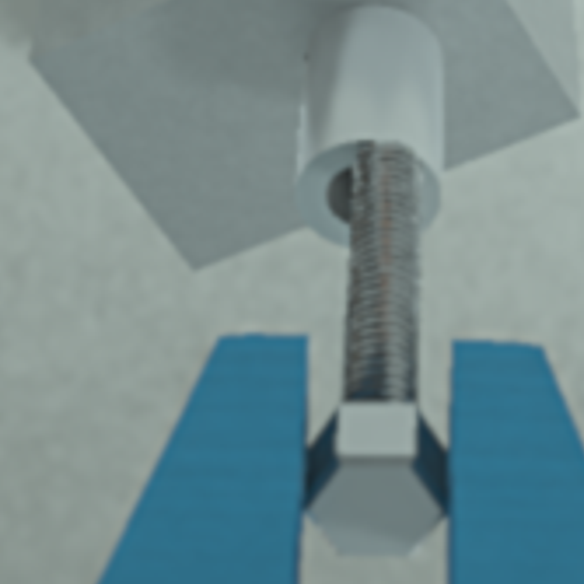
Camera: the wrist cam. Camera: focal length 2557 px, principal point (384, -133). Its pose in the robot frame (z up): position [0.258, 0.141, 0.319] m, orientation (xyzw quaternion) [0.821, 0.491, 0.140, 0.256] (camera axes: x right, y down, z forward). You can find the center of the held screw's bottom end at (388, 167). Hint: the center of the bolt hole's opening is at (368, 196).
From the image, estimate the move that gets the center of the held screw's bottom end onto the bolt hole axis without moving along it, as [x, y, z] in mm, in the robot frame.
[1.6, -2.2, 0.0]

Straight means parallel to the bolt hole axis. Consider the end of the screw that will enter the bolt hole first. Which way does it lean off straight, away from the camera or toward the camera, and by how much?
Away from the camera, 6°

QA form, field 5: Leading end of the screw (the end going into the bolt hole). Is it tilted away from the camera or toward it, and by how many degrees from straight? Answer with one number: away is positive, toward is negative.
6°

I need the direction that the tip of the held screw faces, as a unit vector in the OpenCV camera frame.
[0.02, -0.47, 0.88]

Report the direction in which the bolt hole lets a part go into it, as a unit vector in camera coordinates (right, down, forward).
[0.02, -0.56, 0.83]

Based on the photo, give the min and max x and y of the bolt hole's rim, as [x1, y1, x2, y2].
[325, 163, 410, 228]

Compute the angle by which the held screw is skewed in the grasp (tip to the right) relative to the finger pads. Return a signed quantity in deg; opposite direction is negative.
0

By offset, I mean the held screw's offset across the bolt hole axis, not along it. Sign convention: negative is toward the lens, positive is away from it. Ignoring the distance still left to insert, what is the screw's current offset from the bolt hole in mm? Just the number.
-2.5

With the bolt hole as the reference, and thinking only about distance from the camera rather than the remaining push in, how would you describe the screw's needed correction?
Further from the camera

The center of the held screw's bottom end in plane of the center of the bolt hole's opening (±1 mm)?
yes

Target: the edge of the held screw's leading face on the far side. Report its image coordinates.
(387, 195)

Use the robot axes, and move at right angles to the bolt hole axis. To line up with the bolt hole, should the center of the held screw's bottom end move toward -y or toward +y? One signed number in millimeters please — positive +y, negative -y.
-2.2

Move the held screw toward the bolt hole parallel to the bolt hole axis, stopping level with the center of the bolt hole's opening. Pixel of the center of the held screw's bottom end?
(388, 163)

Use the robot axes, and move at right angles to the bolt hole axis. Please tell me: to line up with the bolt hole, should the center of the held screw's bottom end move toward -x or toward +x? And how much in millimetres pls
1.6 mm +x

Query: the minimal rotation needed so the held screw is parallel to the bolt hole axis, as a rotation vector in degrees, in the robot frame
[3, 5, 0]
